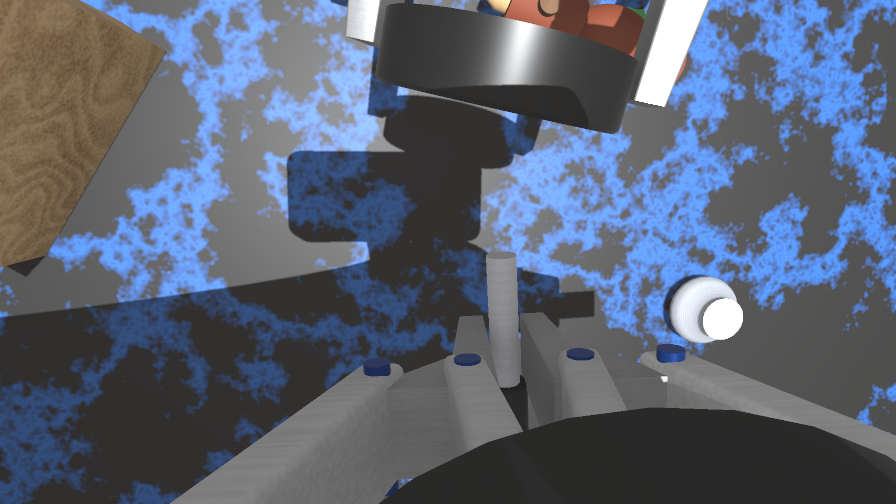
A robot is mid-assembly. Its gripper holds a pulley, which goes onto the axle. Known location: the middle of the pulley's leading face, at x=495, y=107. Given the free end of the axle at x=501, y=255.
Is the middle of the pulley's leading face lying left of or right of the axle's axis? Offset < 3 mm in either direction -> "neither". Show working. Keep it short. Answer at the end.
Leading end at x=495, y=107, axle at x=501, y=255
Gap along the axis ≈ 30.6 mm
Pushed straight on, it lands at x=500, y=258
Its miss has a component of 0.2 px left
Scale that way ≈ 4.74 px/mm
Offset = 0.2 / 4.74 = 0.0 mm
=> neither
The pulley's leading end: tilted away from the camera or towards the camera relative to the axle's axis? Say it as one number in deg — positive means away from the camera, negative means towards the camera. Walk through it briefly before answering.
If it were straight, the pulley would be seen about 91° from end-on
It's seen about 89° from end-on
Its tail end leans 91 - 89 = 2° towards the camera, so its leading end points away from the camera
=> +2
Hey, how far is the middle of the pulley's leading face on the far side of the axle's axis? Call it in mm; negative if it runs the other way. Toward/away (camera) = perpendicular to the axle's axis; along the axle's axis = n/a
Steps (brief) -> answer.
Leading end at x=495, y=107, axle at x=501, y=255
Gap along the axis ≈ 30.6 mm
Pushed straight on, it lands at x=500, y=258
Its miss has a component of 3.1 px towards the camera
Scale that way ≈ 1.24 px/mm
Offset = 3.1 / 1.24 = 2.5 mm
=> -2.5
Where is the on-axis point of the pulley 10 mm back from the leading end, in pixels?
x=507, y=53
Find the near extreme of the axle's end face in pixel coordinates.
x=501, y=259
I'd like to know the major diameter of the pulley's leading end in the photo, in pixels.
249 px
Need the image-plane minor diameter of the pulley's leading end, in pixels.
3 px
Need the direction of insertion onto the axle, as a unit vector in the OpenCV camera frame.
[0.06, 0.97, 0.25]
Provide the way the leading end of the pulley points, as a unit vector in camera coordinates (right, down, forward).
[-0.21, 0.93, 0.29]
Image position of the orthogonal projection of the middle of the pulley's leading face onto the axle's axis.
x=495, y=107
